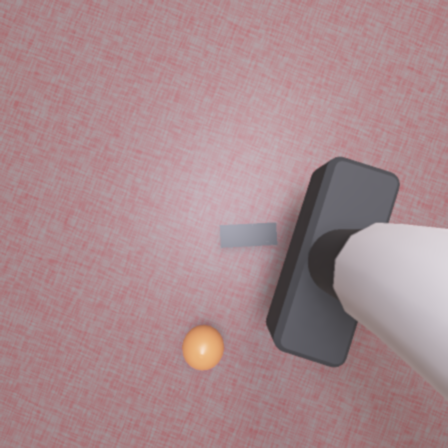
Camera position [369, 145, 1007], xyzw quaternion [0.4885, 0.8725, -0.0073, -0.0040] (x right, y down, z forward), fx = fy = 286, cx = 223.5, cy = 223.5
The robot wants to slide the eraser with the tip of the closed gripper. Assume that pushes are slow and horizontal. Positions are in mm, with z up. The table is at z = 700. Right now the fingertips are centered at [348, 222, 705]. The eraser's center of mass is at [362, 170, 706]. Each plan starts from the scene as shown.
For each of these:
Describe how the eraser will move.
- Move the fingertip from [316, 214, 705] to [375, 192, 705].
It slides, and turns clockwise by about 40° (seen from above).
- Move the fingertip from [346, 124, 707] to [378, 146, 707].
It slides, and turns counterclockwise by about 25° (seen from above).
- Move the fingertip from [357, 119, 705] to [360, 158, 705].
It slides, and turns counterclockwise by about 20° (seen from above).
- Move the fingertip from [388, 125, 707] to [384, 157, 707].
It slides, and turns counterclockwise by about 10° (seen from above).
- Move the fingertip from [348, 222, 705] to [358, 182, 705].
It slides along with almost no turn.
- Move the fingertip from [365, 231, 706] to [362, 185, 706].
It slides, and turns counterclockwise by about 20° (seen from above).
